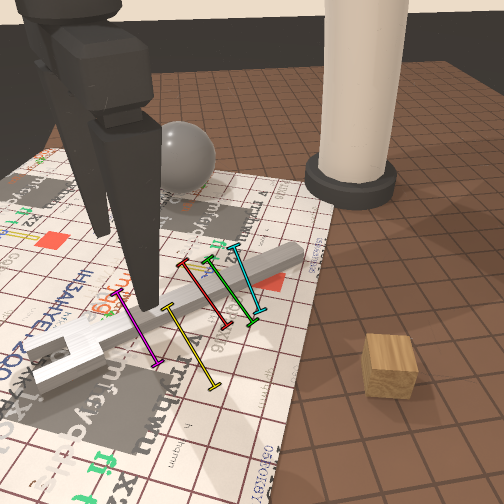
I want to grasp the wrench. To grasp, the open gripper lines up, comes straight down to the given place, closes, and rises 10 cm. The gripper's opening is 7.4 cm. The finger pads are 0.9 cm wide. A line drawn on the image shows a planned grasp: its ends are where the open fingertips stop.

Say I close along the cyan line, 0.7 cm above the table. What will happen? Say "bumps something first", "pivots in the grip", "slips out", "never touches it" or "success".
pivots in the grip
